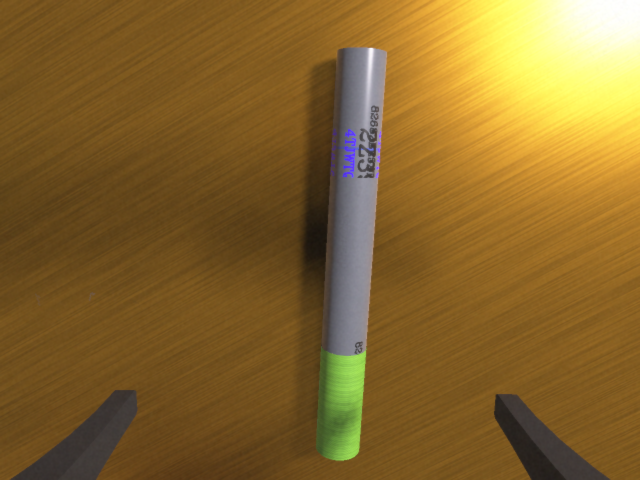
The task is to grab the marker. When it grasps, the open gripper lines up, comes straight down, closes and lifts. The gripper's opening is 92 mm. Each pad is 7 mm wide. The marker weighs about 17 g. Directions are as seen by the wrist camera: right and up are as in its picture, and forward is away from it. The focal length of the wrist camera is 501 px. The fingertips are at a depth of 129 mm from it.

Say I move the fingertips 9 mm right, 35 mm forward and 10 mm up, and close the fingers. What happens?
The fingers miss it, and close on air.

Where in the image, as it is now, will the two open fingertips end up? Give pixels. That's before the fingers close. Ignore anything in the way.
(203, 334) and (484, 337)

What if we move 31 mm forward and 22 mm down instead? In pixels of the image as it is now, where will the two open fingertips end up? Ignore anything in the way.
(172, 438) and (460, 441)

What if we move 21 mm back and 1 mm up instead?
(102, 427) and (527, 431)

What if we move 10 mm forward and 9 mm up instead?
(149, 355) and (482, 358)

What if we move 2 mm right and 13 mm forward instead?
(160, 385) and (486, 389)
